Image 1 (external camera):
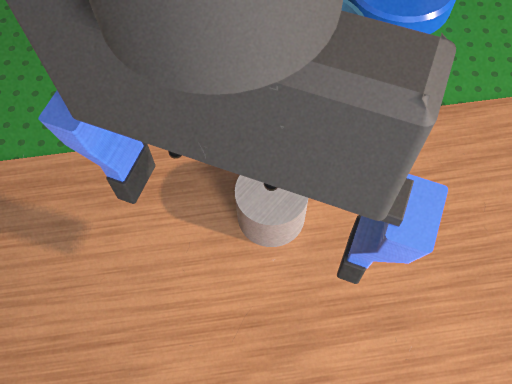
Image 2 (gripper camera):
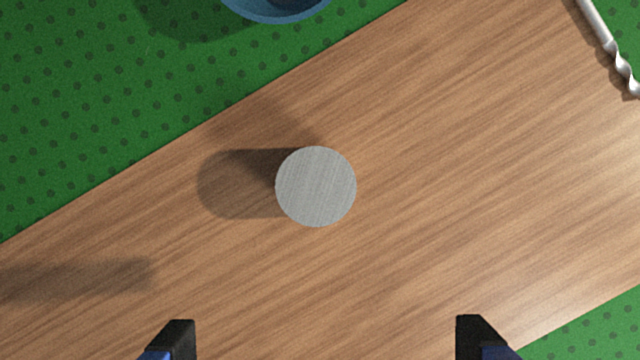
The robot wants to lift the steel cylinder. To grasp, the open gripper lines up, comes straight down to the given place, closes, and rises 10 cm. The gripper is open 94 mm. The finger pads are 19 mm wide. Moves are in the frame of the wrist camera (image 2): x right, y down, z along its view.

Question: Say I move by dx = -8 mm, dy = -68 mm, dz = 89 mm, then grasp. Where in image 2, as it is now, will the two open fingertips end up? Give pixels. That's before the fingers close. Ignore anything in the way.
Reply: [233, 169] and [386, 166]

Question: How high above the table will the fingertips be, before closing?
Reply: 14 mm

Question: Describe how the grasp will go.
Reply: It's held firmly, and lifts cleanly.
